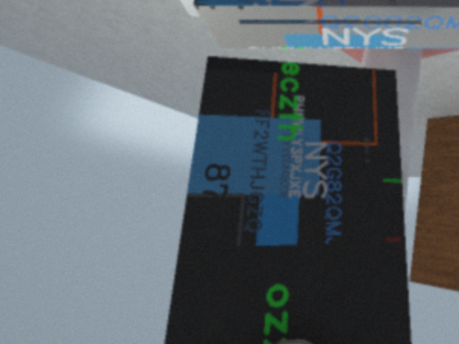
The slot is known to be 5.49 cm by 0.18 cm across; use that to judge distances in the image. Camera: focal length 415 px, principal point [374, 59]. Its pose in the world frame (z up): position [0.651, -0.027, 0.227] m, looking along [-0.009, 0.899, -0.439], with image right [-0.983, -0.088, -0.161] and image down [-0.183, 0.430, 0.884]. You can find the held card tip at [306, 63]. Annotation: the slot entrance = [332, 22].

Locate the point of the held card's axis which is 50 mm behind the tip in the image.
[299, 253]
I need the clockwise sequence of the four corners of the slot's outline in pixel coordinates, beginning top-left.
[241, 20], [420, 21], [419, 23], [242, 23]
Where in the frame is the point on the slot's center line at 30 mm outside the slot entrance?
[331, 117]
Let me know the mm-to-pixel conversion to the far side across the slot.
1.7
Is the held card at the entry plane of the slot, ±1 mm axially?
No
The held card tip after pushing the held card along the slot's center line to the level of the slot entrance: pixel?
[308, 23]
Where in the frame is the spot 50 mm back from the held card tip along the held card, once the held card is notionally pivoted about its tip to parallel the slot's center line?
[298, 253]
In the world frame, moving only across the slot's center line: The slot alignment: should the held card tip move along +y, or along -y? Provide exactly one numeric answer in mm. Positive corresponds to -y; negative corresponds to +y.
+1.0
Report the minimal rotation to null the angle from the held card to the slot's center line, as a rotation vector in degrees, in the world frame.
[1, 0, 0]
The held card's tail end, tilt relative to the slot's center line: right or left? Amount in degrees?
0°
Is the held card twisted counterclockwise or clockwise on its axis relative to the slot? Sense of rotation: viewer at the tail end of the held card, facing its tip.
Clockwise
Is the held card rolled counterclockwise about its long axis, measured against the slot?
No
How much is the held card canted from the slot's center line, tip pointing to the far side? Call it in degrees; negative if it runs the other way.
-1
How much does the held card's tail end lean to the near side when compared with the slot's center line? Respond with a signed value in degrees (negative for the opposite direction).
-1
